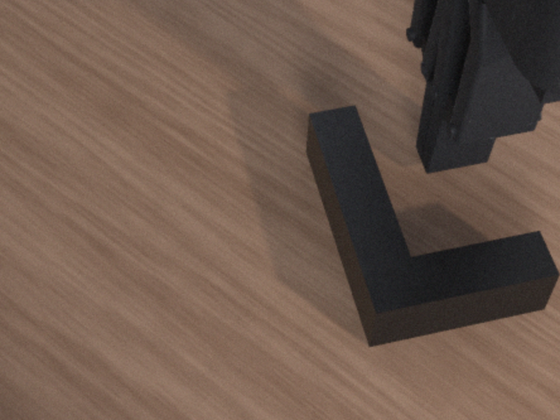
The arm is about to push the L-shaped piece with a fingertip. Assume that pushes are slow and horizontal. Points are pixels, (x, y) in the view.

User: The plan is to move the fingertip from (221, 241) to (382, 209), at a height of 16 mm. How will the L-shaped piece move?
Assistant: It slides, and turns clockwise by about 15° (seen from above).
